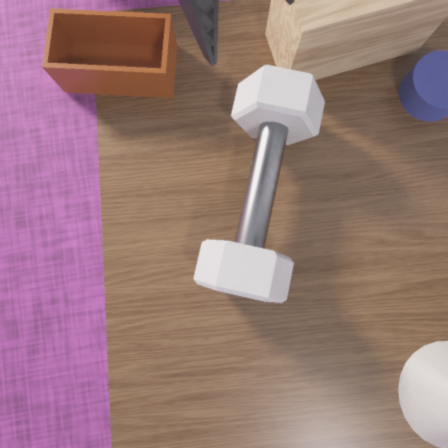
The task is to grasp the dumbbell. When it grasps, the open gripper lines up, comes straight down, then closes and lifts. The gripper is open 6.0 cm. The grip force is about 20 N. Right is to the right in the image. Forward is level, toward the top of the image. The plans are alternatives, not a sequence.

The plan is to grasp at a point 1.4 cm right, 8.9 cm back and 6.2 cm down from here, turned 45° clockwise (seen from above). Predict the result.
It slips out of the fingers as they lift.

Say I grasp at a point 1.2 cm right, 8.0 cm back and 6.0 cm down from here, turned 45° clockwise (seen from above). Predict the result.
It slips out of the fingers as they lift.
